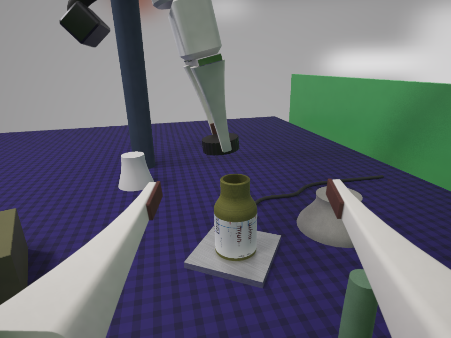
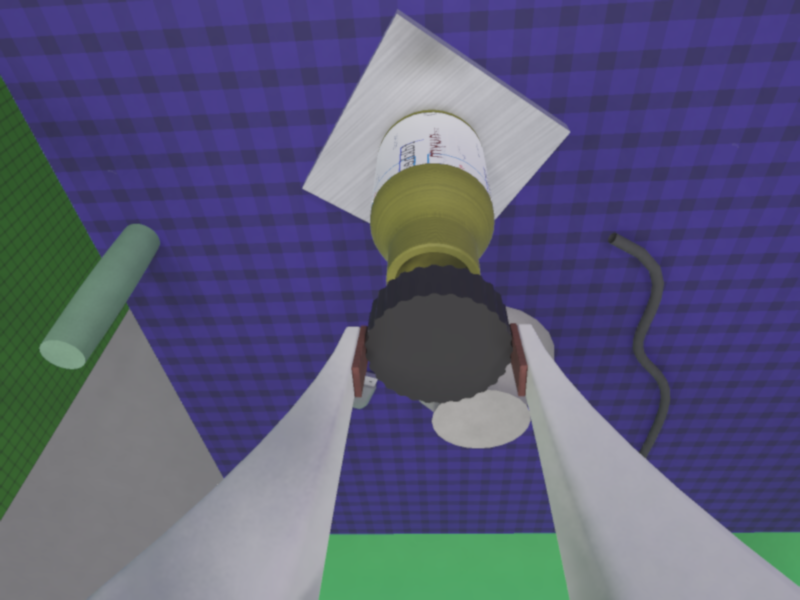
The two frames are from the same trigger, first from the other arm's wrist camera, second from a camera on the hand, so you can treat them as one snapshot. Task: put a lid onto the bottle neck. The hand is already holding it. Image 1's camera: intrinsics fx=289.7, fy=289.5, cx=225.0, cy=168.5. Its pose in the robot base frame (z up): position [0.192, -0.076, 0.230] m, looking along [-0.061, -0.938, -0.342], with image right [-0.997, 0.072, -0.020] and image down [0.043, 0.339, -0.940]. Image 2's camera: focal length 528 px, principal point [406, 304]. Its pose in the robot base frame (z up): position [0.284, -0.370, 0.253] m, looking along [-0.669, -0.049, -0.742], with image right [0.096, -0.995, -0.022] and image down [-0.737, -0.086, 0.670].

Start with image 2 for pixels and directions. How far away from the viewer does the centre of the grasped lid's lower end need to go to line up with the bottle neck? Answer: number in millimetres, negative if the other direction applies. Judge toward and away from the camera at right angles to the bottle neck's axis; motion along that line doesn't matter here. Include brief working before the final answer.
Image 2: leading end at [437, 322], bottle neck at [433, 283]
Image 1: leading end at [221, 149], bottle neck at [235, 178]
Let g be the gap along the axis, d the offset away from image 2's camera, and s the offset to the right in image 2
s ≈ 1.1 mm
In image 2 it looks 11.6 mm out along the axis: 0.64 g + 0.77 d = 11.6
In image 1 it looks 32.9 mm out along the axis: 0.93 g + 0.09 d + 0.36 s = 32.9
Solving: g = 36.4 mm, d = -15.2 mm
Final answer: 15.2

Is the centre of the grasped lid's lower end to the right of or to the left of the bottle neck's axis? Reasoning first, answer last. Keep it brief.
Leading end at [437, 322], bottle neck at [433, 283]
Gap along the axis ≈ 36.6 mm
Pushed straight on, it lands at [435, 249]
Its miss has a component of 3.0 px to the right
Scale that way ≈ 2.8 px/mm
Offset = 3.0 / 2.8 = 1.1 mm
Final answer: Right

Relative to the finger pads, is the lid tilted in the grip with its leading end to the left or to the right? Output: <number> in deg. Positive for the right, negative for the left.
0

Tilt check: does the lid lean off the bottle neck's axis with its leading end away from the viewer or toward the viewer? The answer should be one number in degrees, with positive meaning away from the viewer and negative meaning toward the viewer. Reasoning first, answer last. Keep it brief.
Leading end at [437, 322]
10 mm back along its center line: [438, 344]
If it were straight, that would be at [438, 346]
The difference has a component of 2.2 px toward the viewer
At about 2.44 px/mm, that's 2.2 / 2.44 = 0.9 mm
Its rear end leans asin(0.9 / 10) = 5° that way, so its leading end points away from the viewer
Final answer: 5

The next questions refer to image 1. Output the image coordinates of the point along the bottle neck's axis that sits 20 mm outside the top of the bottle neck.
[234, 162]

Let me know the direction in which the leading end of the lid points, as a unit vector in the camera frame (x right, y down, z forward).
[0.11, 0.93, 0.36]

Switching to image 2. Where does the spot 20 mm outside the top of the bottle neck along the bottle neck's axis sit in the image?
[434, 321]

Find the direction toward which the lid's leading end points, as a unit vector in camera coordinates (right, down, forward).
[0.03, -0.60, 0.80]

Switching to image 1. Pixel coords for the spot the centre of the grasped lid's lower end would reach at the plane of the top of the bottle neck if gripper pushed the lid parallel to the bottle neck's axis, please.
[222, 179]

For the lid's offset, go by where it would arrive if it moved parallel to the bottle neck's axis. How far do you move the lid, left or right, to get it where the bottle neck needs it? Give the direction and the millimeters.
15.2 mm right

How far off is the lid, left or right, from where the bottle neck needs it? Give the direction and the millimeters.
15.2 mm left
